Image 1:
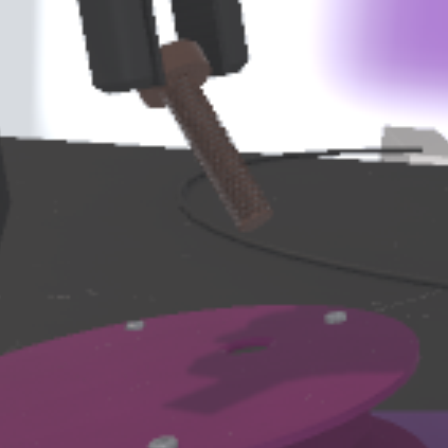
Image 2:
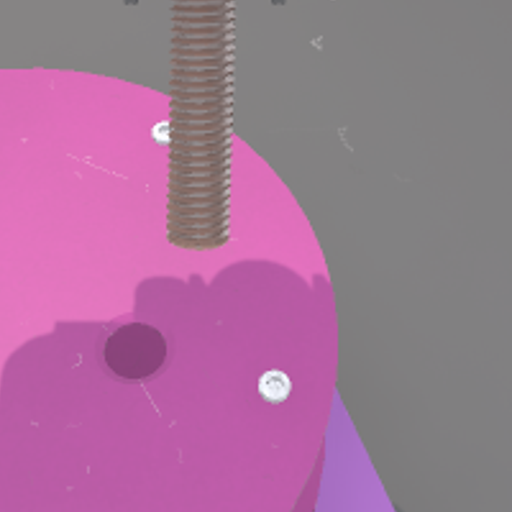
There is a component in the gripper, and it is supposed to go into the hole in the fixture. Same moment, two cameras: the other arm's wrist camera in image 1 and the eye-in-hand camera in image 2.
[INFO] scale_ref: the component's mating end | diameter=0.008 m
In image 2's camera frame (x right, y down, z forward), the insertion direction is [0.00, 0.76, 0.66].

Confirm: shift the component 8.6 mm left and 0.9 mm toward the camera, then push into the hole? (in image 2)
Not yet. Swing the component's tail end 3° left and 32° toward the camera, pivoting on its tip. Then make that move, and push it straight in.
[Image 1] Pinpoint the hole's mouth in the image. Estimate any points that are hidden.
(248, 345)
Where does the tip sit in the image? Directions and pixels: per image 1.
(256, 222)
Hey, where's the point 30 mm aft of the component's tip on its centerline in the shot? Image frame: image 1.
(183, 95)
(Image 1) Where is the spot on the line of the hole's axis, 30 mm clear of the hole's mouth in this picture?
(222, 188)
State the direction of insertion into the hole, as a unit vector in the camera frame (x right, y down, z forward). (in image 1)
[0.16, 0.97, 0.18]
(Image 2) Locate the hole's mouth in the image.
(135, 347)
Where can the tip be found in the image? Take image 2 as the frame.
(197, 238)
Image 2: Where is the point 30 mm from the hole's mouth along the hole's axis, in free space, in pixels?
(124, 206)
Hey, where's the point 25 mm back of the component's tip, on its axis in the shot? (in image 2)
(202, 38)
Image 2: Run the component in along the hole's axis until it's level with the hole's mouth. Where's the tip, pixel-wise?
(198, 337)
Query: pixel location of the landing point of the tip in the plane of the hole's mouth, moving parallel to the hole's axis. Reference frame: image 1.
(274, 332)
